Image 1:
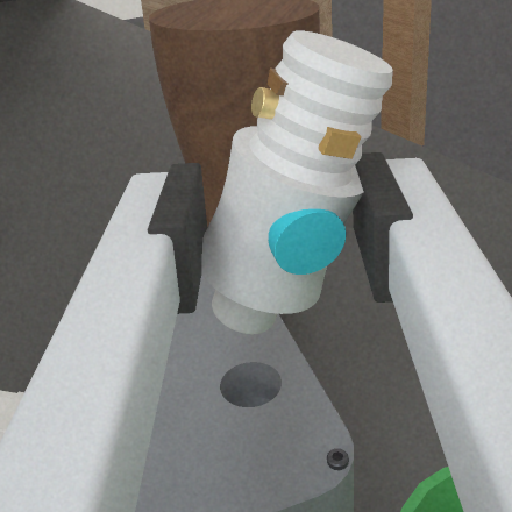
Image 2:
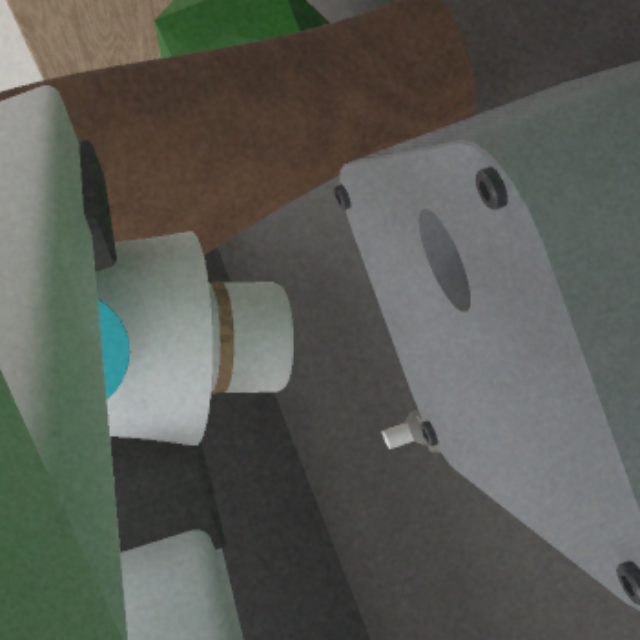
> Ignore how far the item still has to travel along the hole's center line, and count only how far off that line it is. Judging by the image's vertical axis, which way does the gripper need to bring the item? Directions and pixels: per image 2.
Up
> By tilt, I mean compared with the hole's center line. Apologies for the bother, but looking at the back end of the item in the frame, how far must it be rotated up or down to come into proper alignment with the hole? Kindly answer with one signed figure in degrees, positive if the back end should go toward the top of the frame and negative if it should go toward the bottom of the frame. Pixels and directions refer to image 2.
-19°
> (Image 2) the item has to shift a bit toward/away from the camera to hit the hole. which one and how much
away, 3.5 mm
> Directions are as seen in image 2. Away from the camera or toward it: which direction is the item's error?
Toward the camera.
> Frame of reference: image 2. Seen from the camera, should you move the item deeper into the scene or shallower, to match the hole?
Deeper
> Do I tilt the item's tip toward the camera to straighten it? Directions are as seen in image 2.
Yes.
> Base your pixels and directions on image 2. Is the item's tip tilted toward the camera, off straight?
No.
